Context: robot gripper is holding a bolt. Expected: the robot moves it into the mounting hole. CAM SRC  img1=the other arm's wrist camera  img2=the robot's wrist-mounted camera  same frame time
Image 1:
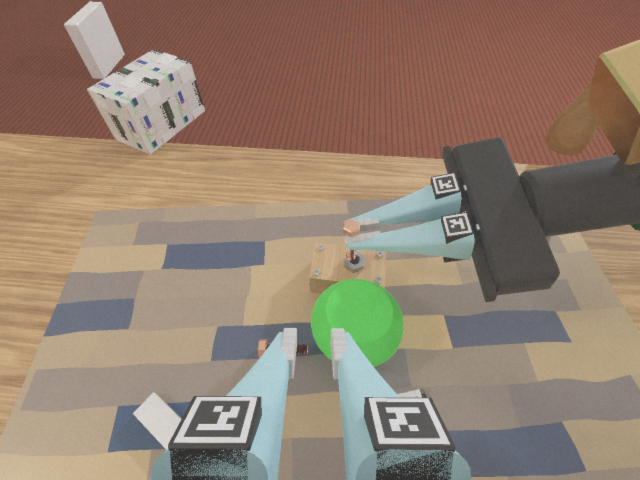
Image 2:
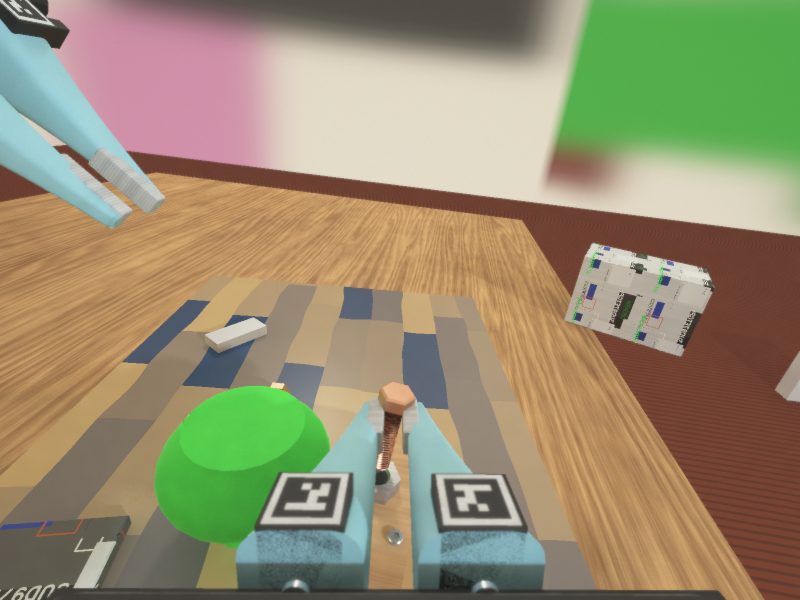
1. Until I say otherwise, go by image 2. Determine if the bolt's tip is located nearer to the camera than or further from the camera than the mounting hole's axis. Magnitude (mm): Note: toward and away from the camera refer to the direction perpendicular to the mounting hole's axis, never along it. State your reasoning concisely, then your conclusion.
Image 2: lower end at (380,463), mounting hole at (378,475)
Image 1: lower end at (350,257), mounting hole at (354,259)
Let g be the gap along the axis, d the offset away from image 2's camera, and s the offset to the right in image 2
s ≈ 0.3 mm
In image 2 it looks 4.5 mm out along the axis: 0.65 g + 0.76 d = 4.5
In image 1 it looks -3.2 mm across the axis (right is positive): -0.99 d - 0.16 s = -3.2
Solving: g = 3.2 mm, d = 3.2 mm
So: further, 3.2 mm

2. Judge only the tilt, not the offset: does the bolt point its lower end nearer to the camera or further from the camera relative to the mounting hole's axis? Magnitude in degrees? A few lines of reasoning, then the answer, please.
If it were straight, the bolt would be seen about 42° from end-on
It's seen about 45° from end-on
Its tail end leans 45 - 42 = 3° further from the camera, so its lower end points nearer to the camera
So: nearer, 3 degrees

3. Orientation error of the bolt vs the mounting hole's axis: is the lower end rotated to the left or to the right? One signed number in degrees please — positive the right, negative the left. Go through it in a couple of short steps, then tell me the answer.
Lower end at (380,463)
30 mm back along its center line: (394,407)
If it were straight, that would be at (386,408)
The difference has a component of 7.7 px to the right
At about 2.54 px/mm, that's 7.7 / 2.54 = 3.0 mm
Its tail end leans asin(3.0 / 30) = 6° that way, so its lower end points to the left
So: -6
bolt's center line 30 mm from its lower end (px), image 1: (351,232)
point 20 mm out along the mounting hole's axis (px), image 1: (356,245)
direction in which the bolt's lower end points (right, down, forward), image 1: [0.05, 0.67, 0.74]
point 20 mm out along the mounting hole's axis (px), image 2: (382,439)
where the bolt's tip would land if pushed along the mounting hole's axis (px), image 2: (379,468)
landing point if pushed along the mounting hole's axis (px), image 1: (350,259)
